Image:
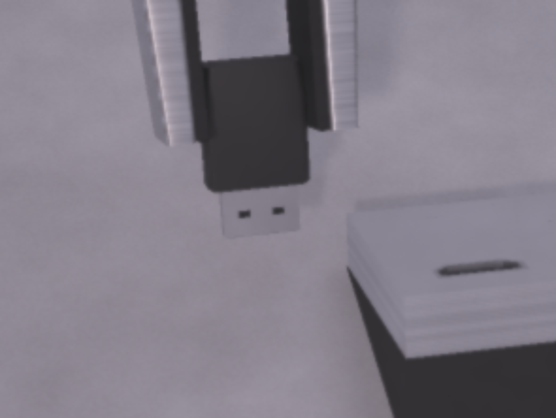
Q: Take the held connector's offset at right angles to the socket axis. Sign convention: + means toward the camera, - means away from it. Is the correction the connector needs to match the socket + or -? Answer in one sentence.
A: The correction is +.
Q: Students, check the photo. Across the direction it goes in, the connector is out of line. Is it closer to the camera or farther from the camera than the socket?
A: Farther
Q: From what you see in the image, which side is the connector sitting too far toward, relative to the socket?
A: The left
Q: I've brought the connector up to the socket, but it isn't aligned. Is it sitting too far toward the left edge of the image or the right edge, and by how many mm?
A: The left edge, 38.4 mm
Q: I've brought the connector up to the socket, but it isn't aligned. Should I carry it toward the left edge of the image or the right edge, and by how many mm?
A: The right edge, 38.4 mm
